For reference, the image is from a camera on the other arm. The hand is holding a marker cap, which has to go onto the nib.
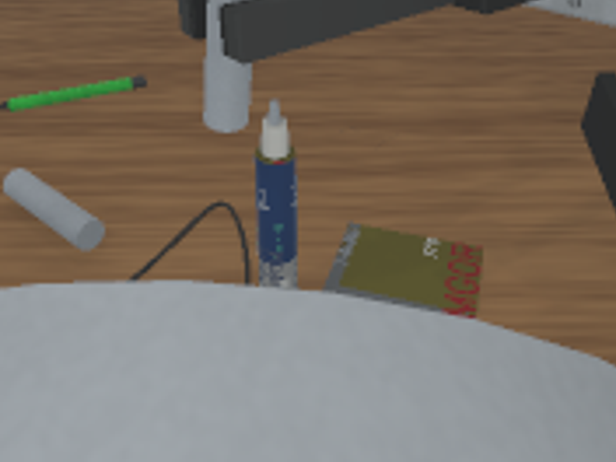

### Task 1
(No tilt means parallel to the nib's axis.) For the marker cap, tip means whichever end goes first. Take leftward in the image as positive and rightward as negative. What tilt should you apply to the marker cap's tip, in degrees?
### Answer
-5°
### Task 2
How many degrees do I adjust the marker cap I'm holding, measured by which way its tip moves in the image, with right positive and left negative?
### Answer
5°
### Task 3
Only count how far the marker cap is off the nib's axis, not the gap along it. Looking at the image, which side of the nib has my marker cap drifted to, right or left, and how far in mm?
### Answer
Left, 14.8 mm
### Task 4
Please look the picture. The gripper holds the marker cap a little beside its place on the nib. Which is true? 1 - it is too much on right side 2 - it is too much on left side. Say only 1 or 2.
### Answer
2
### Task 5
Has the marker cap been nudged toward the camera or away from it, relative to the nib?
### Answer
Toward it
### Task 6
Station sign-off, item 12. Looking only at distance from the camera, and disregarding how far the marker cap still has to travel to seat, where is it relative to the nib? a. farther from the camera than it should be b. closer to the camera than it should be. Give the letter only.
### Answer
b
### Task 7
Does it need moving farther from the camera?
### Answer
Yes.
